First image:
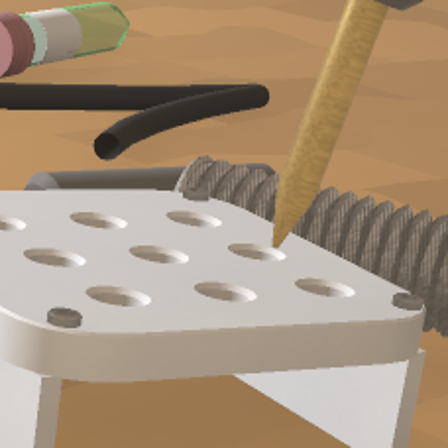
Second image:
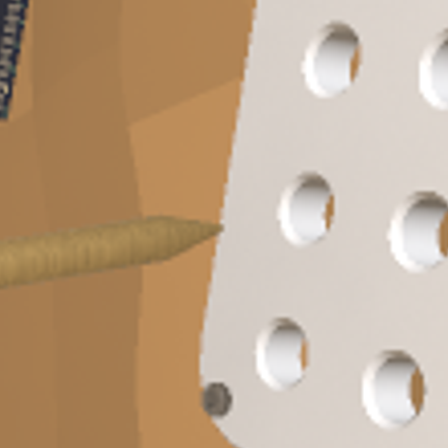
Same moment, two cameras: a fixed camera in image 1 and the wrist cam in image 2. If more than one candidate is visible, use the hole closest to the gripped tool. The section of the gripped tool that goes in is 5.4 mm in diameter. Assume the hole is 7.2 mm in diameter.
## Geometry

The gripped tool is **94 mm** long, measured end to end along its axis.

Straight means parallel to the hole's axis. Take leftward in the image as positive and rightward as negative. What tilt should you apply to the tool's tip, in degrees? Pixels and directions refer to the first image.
-12°
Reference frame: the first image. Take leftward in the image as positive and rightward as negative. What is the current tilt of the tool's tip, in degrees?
12°
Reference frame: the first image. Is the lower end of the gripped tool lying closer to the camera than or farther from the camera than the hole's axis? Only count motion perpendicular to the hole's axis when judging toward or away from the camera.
Closer
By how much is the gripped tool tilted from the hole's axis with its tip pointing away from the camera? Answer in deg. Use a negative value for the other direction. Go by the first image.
-5
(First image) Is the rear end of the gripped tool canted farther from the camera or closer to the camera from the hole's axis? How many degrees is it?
5 deg farther
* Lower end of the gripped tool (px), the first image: (274, 247)
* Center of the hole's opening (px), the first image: (225, 291)
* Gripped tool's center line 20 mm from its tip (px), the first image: (329, 105)
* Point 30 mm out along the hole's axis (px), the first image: (259, 70)
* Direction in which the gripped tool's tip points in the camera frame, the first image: [-0.35, 0.88, 0.32]
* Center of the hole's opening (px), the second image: (306, 209)
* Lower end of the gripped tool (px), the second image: (221, 228)
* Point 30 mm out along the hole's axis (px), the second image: (93, 191)
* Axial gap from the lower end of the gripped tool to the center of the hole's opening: 7.6 mm
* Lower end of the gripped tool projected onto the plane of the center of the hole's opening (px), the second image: (271, 231)
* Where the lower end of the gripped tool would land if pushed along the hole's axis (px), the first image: (265, 302)
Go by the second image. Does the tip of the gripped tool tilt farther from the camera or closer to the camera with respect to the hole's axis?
Closer
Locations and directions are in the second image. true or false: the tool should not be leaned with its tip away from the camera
false
